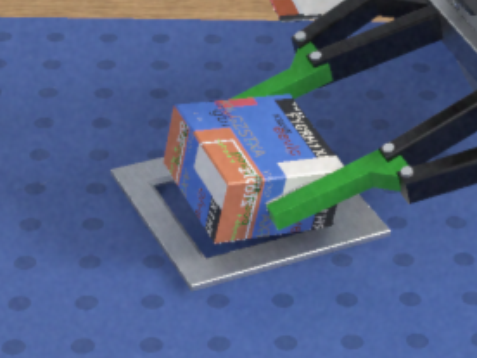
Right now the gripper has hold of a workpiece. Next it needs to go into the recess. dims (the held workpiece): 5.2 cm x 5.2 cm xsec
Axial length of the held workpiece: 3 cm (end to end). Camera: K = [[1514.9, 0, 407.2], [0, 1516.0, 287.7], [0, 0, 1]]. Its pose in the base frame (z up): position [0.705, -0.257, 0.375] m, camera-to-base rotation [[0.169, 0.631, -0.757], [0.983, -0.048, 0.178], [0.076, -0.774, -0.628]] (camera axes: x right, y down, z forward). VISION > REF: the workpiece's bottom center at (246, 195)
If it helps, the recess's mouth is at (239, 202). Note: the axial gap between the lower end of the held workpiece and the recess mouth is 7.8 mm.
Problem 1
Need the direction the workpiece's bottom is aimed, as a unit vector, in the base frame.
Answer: [-0.04, -0.17, -0.98]
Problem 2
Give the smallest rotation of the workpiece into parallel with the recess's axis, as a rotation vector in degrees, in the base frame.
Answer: [10, -2, 0]
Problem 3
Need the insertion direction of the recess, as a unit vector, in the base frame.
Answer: [0.00, 0.00, -1.00]
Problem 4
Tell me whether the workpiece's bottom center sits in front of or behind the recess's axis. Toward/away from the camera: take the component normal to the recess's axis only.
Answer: In front
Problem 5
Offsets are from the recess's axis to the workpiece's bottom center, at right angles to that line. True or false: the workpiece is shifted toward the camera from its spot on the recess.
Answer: True
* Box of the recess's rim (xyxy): [153, 153, 328, 255]
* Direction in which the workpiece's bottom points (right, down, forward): [-0.25, 0.75, 0.62]
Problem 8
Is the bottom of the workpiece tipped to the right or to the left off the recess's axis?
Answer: Left
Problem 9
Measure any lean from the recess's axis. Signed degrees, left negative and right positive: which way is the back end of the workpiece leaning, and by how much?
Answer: +10°
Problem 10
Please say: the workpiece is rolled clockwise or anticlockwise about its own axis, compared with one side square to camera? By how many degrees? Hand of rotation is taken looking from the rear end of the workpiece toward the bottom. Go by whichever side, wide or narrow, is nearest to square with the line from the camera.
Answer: Anticlockwise, 33°
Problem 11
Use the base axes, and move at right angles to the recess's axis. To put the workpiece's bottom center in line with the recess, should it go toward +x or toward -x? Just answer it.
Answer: -x
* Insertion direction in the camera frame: [-0.08, 0.77, 0.63]
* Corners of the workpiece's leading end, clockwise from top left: (165, 164), (275, 152), (328, 227), (215, 243)
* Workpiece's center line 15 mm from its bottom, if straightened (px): (247, 165)
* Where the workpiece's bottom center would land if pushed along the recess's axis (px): (246, 211)
